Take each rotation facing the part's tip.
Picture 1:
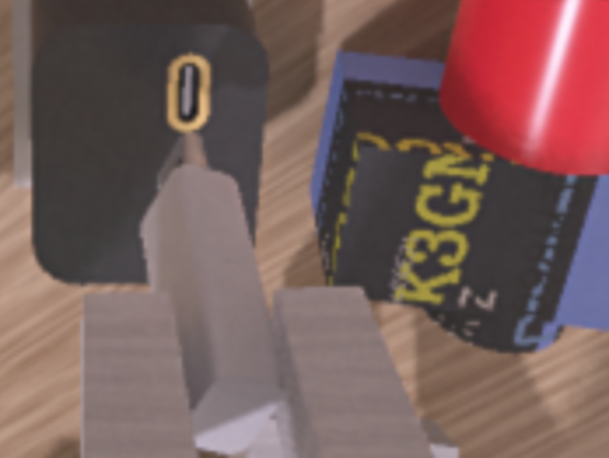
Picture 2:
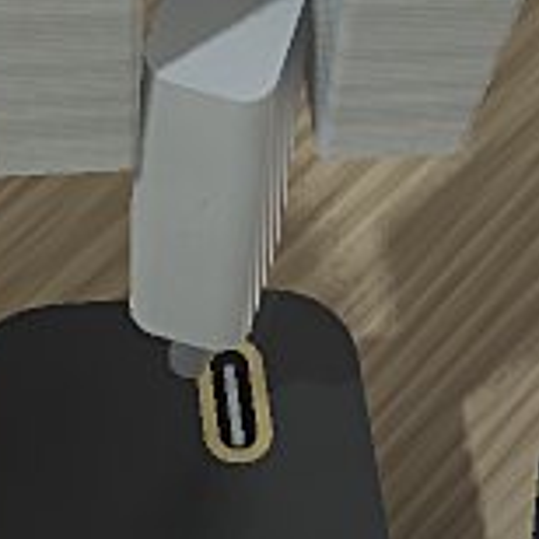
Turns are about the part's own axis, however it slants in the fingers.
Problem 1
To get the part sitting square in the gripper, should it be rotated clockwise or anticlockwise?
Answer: Clockwise

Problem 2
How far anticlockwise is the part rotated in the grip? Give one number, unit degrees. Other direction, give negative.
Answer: 22
